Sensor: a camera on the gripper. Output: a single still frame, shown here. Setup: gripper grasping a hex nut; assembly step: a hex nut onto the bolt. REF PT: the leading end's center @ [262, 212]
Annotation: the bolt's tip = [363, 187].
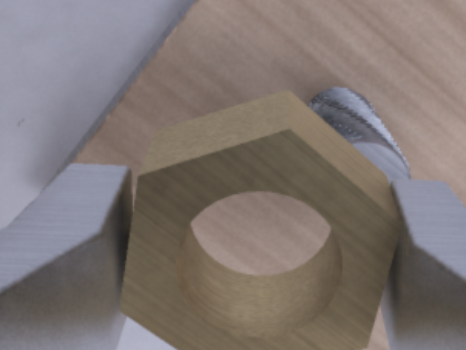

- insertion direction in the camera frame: [-0.13, -0.33, 0.93]
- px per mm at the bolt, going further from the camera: 6.1
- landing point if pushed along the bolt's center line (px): [263, 146]
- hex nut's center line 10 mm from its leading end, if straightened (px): [261, 242]
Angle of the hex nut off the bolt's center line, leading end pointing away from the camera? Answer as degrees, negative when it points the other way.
-5
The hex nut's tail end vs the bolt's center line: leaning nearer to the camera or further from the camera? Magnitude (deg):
5° further
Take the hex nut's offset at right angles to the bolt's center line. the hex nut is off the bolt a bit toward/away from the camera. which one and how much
toward, 9.6 mm
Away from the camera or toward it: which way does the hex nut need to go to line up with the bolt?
away
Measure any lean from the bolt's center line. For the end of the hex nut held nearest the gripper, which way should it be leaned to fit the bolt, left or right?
right
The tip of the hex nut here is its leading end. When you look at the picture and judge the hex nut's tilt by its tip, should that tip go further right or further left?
The tip should go further left.
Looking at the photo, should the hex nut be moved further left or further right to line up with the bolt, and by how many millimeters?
Further right, 13.6 mm
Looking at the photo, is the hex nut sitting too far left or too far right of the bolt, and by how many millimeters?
Too far left, 13.6 mm
